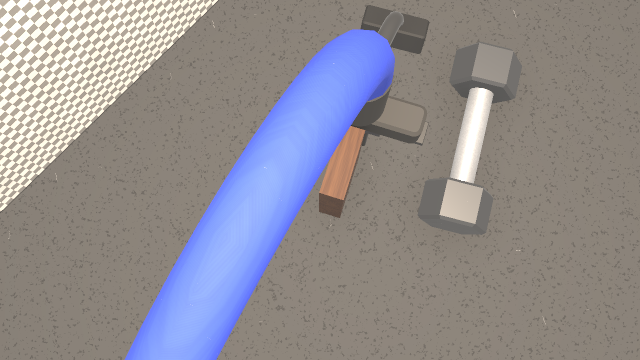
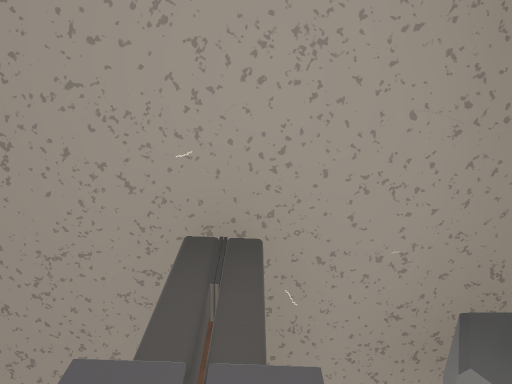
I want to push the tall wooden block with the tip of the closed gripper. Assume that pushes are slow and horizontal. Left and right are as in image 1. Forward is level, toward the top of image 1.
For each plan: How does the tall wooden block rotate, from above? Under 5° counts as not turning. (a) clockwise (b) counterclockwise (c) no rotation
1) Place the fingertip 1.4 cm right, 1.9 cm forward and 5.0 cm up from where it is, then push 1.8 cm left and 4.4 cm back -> c
